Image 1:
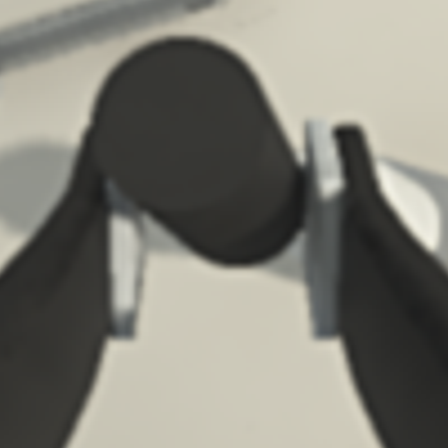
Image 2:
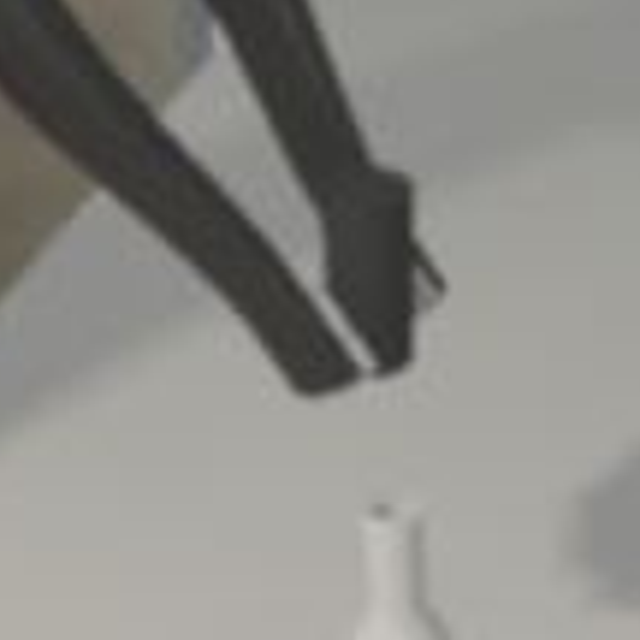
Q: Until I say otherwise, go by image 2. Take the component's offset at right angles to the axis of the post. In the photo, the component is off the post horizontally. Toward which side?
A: The left side
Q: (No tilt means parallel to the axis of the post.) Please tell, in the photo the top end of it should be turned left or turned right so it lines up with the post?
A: left
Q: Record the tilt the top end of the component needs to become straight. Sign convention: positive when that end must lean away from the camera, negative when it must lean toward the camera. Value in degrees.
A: 9°
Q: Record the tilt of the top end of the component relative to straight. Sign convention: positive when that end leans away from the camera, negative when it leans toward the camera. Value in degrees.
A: -9°
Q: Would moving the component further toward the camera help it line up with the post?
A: Yes
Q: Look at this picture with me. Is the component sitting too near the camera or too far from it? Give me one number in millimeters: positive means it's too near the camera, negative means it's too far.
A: -1.6 mm
